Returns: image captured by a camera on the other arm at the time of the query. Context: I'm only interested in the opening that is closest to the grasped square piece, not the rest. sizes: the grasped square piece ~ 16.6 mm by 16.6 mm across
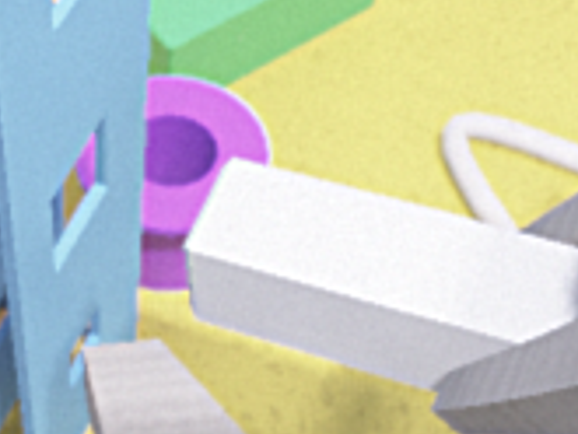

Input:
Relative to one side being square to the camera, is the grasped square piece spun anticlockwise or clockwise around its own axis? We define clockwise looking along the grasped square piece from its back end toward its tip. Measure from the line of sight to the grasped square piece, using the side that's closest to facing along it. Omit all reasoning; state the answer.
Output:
clockwise
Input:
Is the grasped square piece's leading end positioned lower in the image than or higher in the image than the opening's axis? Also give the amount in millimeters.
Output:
higher, 0.4 mm
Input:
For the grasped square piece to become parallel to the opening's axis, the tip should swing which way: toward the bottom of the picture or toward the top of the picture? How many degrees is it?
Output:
up, 5°
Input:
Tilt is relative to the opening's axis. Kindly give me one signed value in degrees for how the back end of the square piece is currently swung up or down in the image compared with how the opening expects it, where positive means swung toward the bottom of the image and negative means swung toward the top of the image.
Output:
-5°
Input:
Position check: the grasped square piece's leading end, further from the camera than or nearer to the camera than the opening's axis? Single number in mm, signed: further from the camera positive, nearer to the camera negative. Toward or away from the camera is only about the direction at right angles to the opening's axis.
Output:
-0.7
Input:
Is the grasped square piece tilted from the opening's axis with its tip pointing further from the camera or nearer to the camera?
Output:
further
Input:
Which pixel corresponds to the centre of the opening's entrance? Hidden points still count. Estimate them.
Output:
[81, 193]
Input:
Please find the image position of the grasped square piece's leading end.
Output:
[206, 238]
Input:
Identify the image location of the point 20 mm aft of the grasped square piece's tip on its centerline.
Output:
[342, 276]
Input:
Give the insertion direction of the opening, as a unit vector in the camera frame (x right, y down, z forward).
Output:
[-0.91, -0.37, 0.19]
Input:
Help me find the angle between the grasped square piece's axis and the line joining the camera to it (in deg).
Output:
75°
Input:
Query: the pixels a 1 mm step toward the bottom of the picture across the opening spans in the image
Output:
6.9
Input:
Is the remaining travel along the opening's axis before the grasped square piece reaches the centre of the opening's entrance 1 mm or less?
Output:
no
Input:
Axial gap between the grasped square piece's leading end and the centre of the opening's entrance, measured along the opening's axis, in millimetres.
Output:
19.6 mm
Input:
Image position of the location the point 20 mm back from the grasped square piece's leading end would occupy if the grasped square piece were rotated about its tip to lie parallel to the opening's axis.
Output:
[339, 290]
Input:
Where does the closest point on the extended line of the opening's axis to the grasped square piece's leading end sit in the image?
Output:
[206, 241]
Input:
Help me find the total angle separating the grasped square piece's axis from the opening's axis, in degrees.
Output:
7°
